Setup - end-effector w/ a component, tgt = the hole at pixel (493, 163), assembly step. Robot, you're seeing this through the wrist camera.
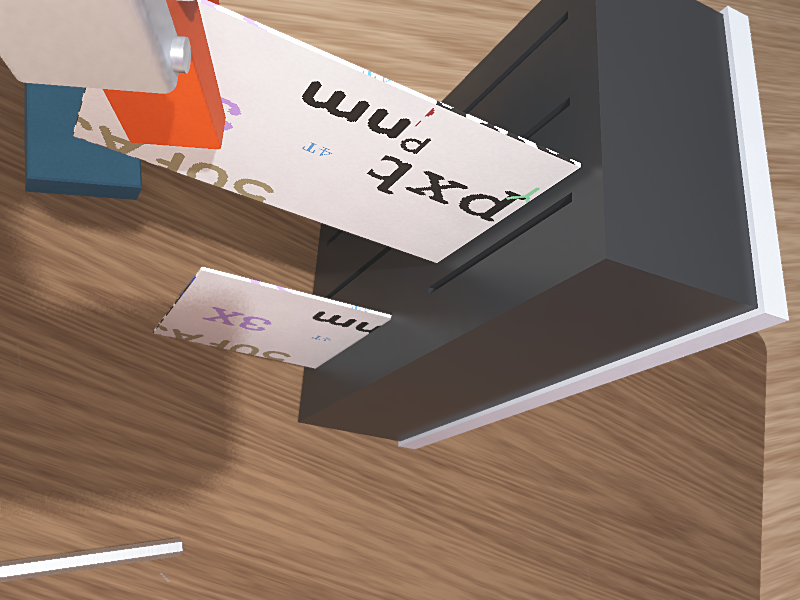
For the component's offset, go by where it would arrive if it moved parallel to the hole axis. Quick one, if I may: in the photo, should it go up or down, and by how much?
Up, 11.2 mm
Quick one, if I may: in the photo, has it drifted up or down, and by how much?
Down, 11.2 mm
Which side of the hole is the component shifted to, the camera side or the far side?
The camera side, 14.5 mm.
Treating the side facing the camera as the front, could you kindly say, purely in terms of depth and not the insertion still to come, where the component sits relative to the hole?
In front of it
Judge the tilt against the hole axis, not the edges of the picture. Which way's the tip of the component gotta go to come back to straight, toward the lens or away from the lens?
Away
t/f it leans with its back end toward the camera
false
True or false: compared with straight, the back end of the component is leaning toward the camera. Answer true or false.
false
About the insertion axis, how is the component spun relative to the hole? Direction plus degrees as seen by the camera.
CW 1.6°
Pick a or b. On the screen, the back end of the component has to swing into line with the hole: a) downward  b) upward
a
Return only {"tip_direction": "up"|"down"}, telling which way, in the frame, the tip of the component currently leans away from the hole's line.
{"tip_direction": "down"}
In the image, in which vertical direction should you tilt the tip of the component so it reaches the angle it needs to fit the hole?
Up
